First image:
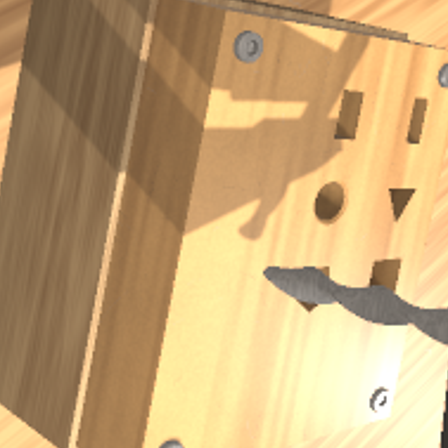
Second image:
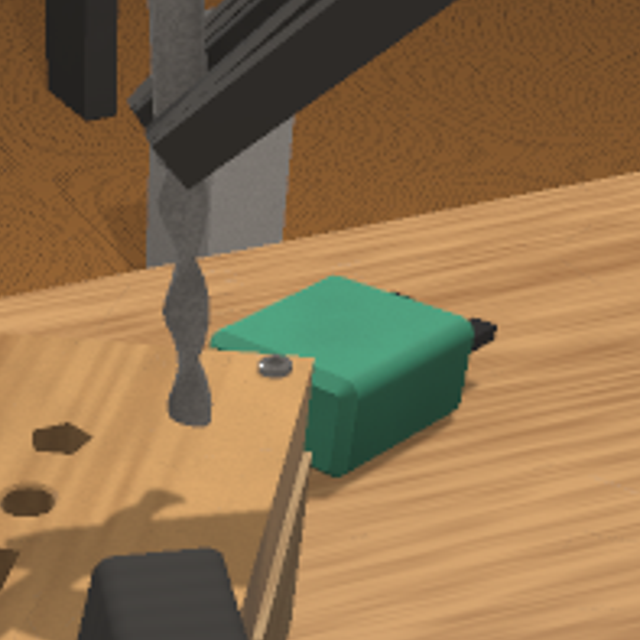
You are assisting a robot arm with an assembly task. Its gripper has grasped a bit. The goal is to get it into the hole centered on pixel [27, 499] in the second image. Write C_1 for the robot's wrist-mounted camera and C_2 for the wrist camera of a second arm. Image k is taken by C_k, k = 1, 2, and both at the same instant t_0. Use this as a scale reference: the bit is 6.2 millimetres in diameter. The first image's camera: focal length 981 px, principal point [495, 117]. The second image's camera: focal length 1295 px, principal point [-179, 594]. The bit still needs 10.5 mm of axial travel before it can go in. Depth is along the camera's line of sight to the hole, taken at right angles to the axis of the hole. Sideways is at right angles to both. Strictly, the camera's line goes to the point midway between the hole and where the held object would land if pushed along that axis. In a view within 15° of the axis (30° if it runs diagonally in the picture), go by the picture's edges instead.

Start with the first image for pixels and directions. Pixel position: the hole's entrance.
[331, 202]
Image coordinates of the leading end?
[275, 274]
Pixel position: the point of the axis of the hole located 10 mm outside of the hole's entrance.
[367, 216]
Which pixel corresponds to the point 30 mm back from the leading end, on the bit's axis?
[411, 313]
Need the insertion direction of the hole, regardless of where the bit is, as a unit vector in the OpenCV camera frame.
[-0.79, -0.22, 0.57]
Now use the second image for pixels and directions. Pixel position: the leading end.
[189, 419]
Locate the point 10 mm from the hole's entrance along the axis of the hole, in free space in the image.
[25, 441]
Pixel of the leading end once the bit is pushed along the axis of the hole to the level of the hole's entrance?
[186, 481]
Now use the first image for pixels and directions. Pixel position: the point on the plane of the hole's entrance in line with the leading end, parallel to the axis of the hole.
[237, 256]
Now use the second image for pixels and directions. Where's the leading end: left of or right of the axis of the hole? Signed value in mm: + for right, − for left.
+23.0
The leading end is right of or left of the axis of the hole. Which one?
Right
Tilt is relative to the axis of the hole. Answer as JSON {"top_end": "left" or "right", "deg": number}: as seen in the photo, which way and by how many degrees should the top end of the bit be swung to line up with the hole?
{"top_end": "right", "deg": 4.4}
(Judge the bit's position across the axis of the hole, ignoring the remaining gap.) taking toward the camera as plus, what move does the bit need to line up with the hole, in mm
+4.6 mm
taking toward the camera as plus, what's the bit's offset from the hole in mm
-4.6 mm
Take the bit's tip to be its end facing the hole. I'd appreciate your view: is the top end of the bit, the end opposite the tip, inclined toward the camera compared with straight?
Yes
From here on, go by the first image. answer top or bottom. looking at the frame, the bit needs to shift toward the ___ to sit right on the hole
top
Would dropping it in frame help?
No
